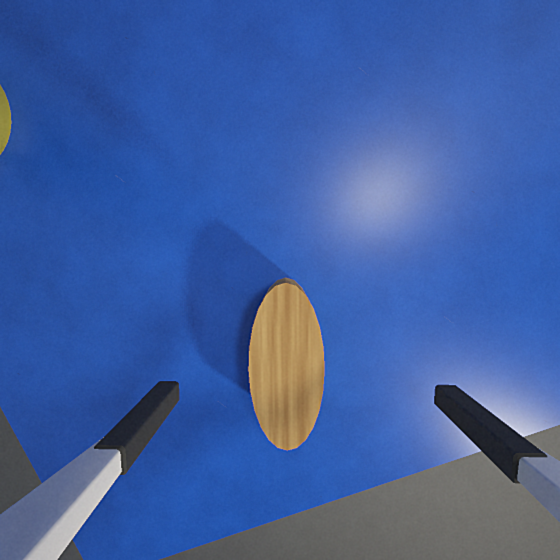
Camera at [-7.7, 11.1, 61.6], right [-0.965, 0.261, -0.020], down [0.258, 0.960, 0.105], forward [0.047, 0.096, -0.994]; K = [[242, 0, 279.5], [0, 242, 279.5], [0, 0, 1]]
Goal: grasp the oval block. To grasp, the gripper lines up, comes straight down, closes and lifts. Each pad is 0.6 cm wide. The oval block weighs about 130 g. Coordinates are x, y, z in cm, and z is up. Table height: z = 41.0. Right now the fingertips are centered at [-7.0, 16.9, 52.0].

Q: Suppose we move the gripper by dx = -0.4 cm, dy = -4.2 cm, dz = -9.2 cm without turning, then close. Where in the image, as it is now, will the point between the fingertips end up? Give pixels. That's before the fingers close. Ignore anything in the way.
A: [287, 275]

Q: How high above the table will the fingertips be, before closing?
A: 1.8 cm

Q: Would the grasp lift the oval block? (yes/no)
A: no

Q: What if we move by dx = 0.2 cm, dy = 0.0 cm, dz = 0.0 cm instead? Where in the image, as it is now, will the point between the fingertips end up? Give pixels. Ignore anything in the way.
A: [301, 393]

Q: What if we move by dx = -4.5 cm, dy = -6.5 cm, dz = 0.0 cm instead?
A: [377, 209]

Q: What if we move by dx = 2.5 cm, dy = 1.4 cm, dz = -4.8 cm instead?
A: [265, 378]

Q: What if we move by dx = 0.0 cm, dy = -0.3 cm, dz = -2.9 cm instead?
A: [299, 357]

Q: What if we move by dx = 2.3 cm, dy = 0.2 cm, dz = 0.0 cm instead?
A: [253, 408]

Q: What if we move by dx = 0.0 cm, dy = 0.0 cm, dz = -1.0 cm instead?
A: [303, 380]

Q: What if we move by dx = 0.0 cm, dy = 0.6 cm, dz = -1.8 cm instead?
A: [305, 381]

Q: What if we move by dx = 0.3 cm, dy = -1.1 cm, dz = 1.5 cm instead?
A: [292, 390]
